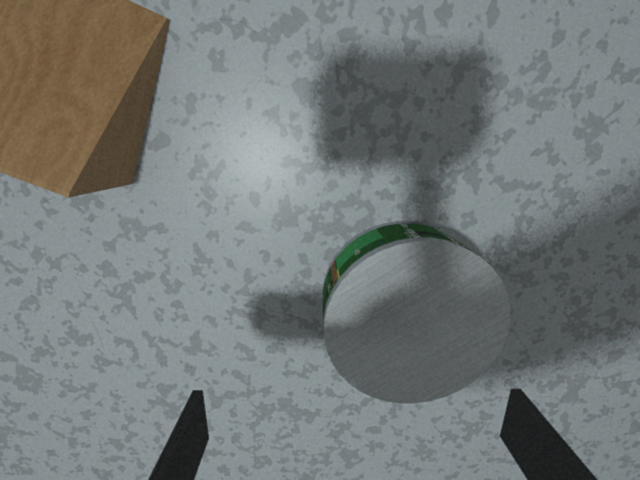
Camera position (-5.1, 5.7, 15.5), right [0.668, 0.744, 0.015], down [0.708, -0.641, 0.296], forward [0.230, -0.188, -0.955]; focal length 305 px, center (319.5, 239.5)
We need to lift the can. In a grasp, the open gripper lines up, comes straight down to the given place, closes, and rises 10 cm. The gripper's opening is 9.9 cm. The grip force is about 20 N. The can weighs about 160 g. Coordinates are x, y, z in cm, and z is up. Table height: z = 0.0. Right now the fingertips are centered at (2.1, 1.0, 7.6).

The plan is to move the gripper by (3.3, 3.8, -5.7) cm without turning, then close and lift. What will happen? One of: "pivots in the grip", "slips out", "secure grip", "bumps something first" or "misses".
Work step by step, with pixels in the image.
Open fingertips: (343, 318) and (536, 318)
Their height above the table: 1.9 cm
Way in: a finger hits the can at (340, 317).
Answer: bumps something first

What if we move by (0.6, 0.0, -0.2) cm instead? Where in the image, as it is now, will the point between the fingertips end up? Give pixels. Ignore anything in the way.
(368, 417)

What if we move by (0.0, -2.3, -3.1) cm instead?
(307, 382)

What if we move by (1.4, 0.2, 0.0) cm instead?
(387, 434)
